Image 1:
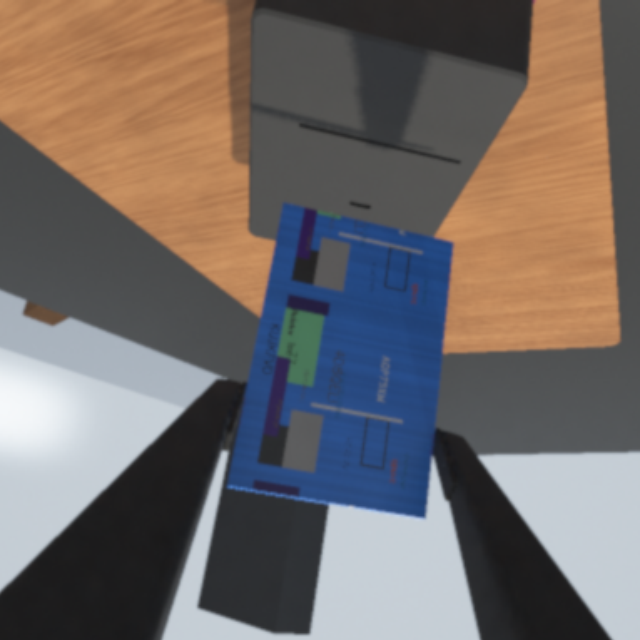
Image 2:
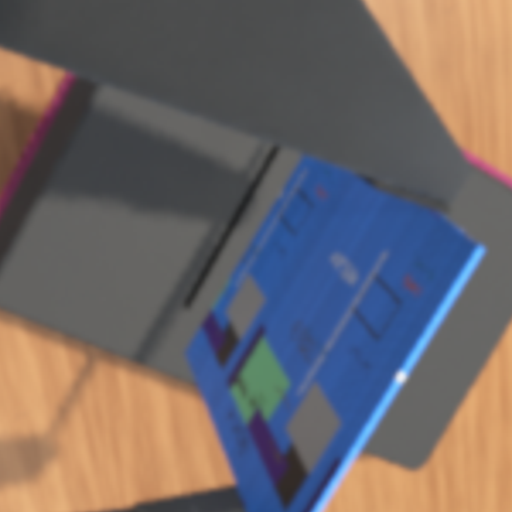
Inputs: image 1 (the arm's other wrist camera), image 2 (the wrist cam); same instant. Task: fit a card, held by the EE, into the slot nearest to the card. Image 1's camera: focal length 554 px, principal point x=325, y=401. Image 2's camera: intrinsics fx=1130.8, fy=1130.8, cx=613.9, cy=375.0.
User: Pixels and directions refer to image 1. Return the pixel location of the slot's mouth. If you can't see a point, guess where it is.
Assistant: x=381, y=144
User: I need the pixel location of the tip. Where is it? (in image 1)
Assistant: x=369, y=222
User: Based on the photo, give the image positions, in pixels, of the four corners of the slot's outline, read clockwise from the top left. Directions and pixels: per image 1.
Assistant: x=301, y=123, x=459, y=160, x=457, y=163, x=300, y=127
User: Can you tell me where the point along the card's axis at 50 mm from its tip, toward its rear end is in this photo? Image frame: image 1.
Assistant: x=347, y=376
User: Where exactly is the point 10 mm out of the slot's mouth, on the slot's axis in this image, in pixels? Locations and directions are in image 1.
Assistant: x=377, y=169
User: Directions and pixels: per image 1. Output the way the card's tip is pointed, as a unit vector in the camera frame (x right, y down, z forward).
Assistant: [0.15, -0.95, 0.26]
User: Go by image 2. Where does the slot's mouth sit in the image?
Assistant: x=244, y=204
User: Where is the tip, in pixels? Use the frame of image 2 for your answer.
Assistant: x=255, y=238
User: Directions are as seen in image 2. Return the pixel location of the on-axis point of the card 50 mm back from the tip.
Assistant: x=315, y=325
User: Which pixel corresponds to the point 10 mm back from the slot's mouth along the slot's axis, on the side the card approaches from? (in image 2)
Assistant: x=252, y=216
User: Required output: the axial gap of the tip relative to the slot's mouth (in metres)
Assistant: 0.0325 m
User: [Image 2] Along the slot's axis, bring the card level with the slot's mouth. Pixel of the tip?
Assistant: x=227, y=197
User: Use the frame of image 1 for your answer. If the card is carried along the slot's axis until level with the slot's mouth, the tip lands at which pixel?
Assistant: x=382, y=135
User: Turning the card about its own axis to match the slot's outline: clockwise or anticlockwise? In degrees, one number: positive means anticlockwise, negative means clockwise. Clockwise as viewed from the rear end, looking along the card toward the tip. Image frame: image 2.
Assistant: 1.3
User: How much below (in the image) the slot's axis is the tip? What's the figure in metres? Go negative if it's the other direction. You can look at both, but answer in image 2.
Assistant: -0.0020
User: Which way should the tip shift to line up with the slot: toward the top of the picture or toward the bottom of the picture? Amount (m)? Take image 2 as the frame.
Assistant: Down, 0.0020 m
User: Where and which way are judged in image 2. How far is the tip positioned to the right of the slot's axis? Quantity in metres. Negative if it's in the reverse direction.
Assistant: -0.0034
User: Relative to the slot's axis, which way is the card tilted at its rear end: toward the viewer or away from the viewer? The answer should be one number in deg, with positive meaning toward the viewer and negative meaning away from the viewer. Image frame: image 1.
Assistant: 0.0
